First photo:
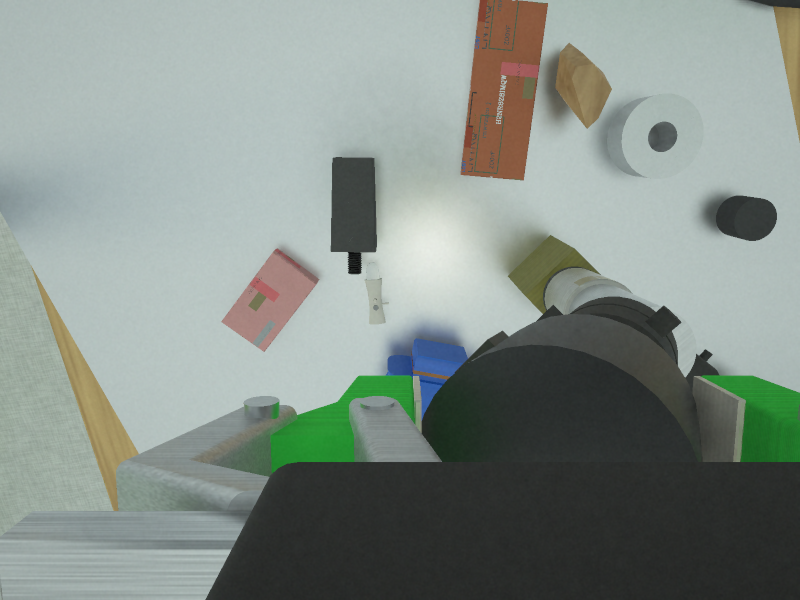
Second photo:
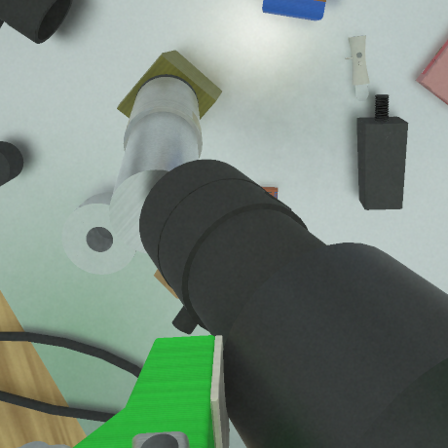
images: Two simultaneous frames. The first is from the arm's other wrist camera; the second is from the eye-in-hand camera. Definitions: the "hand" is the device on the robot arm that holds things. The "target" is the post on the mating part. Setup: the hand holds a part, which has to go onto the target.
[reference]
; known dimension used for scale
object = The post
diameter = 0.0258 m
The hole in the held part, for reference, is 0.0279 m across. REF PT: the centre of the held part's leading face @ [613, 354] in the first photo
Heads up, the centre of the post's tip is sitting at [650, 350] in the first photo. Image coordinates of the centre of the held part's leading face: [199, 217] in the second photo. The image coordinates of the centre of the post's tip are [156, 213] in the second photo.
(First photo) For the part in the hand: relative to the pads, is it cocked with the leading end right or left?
right

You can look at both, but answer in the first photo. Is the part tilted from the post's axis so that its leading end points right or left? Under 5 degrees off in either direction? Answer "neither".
right

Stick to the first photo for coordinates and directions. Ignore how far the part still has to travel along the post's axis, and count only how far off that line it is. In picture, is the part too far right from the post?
No
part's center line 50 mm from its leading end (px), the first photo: [588, 403]
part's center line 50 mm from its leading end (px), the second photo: [290, 312]
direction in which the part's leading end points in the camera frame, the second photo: [-0.46, -0.29, 0.84]
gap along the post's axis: 5.5 mm
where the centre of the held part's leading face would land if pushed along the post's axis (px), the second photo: [198, 208]
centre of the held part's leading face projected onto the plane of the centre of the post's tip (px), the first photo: [609, 350]

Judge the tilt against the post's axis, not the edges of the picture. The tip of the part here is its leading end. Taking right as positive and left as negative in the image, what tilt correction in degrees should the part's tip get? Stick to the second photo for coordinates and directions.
19°
